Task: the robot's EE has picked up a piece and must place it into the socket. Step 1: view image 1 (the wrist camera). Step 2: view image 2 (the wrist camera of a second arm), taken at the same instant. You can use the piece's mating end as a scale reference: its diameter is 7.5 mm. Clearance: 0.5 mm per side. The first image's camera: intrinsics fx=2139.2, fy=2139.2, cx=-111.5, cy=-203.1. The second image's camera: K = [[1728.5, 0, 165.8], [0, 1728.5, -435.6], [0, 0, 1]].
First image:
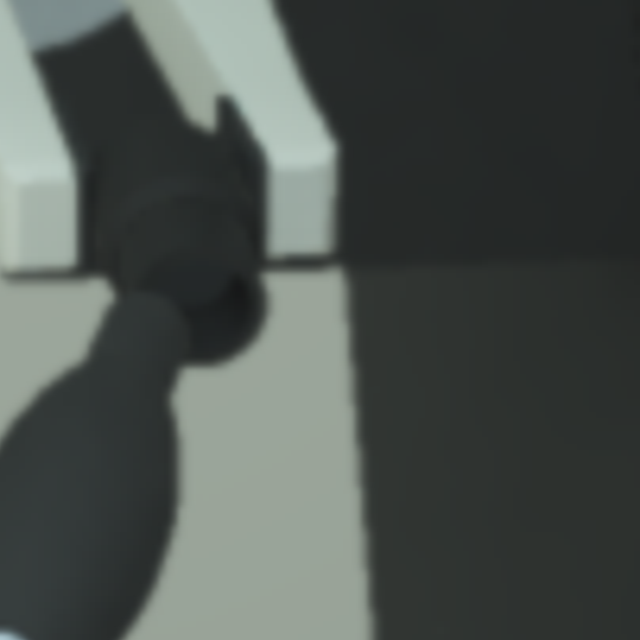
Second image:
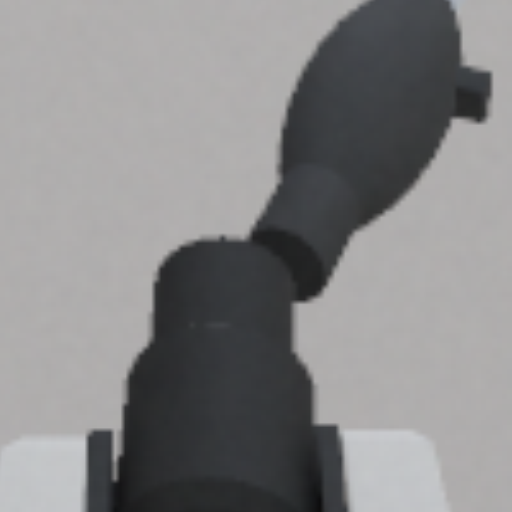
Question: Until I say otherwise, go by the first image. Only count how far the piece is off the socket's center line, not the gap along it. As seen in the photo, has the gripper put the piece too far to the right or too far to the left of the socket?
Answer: It has put it too far to the left.
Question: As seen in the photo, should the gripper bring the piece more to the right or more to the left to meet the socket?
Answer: It should bring it more to the right.
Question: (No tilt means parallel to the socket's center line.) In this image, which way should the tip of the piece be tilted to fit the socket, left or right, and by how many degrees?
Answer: Left, 21 degrees
